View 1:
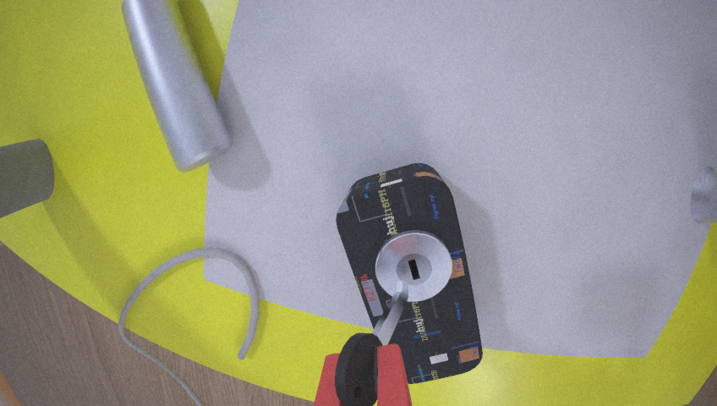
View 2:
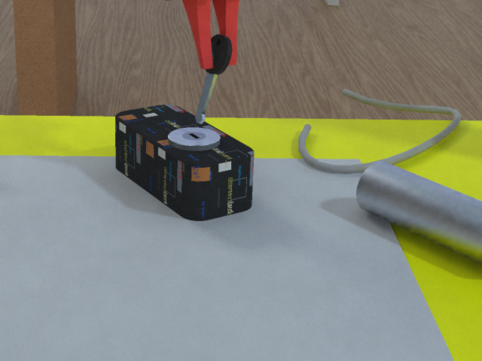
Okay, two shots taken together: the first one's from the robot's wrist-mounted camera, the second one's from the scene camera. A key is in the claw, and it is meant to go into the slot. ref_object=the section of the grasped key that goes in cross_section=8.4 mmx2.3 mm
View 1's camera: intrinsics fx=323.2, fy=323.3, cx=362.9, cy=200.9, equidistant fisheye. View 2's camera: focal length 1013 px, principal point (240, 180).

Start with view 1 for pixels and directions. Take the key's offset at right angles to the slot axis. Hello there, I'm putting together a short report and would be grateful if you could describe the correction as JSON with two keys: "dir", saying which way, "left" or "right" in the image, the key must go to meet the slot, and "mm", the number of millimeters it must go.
{"dir": "right", "mm": 4}
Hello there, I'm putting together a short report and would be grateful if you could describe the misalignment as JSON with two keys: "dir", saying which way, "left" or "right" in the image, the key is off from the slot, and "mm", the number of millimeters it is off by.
{"dir": "left", "mm": 4}
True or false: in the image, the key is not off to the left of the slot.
False
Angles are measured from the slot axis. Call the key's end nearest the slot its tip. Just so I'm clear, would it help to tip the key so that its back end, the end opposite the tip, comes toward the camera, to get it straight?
Yes
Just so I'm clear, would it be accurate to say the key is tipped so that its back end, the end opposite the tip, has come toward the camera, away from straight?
No
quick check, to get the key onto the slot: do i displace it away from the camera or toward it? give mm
toward the camera, 3 mm
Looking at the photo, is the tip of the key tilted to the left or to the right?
To the right.
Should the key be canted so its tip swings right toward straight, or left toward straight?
Left
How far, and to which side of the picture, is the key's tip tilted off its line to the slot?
18.6° to the right
